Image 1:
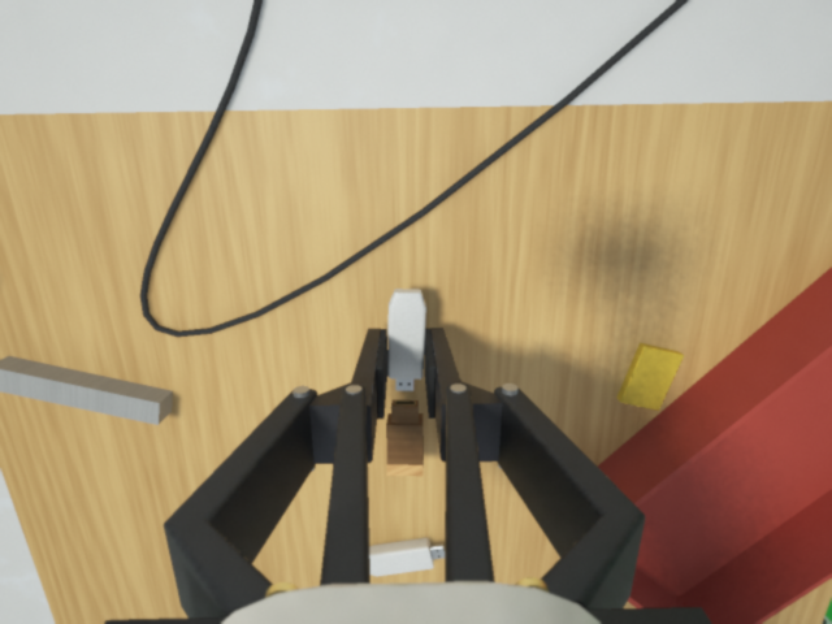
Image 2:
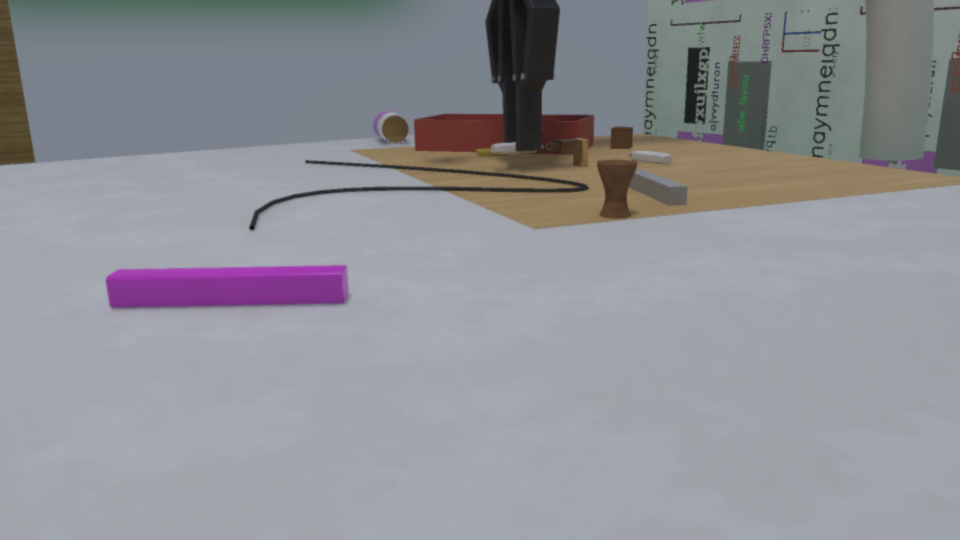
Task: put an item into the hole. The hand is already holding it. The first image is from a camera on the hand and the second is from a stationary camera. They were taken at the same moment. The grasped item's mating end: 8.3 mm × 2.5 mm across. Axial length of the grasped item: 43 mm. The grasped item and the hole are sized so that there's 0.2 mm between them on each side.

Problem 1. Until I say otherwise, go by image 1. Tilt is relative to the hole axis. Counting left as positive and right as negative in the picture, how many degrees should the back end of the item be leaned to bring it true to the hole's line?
2°
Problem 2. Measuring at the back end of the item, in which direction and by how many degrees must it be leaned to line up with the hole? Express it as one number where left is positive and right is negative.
+2°
